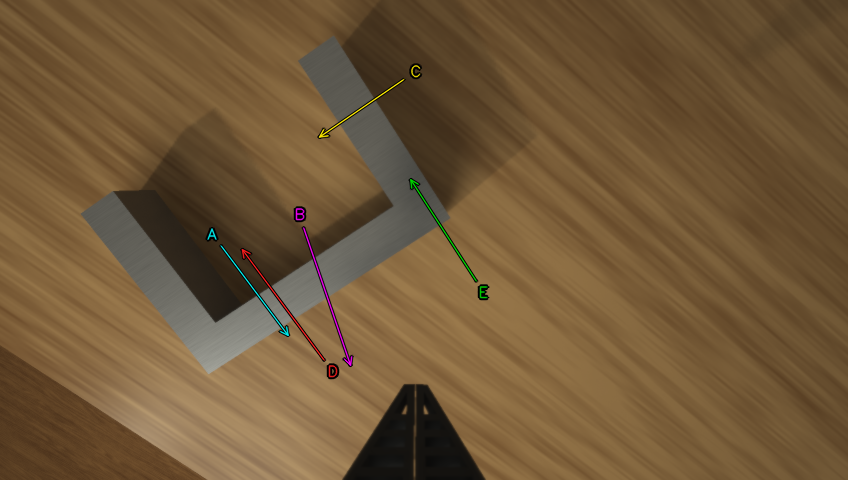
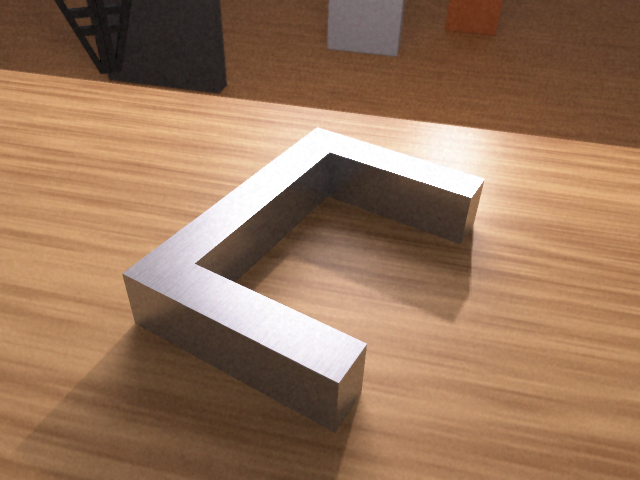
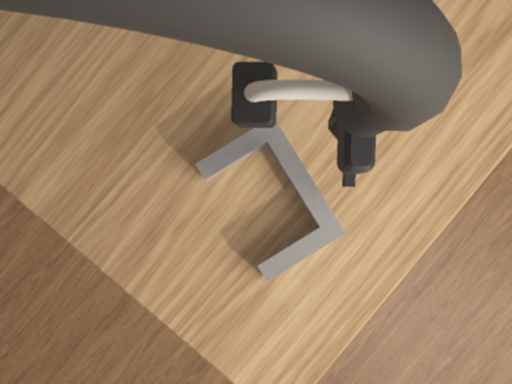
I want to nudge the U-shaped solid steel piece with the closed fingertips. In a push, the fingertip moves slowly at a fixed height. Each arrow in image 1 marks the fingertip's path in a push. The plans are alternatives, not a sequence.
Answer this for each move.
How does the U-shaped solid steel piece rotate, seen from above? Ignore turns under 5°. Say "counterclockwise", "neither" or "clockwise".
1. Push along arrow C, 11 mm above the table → counterclockwise
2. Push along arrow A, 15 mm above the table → counterclockwise
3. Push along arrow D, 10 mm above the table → clockwise
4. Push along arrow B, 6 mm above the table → clockwise
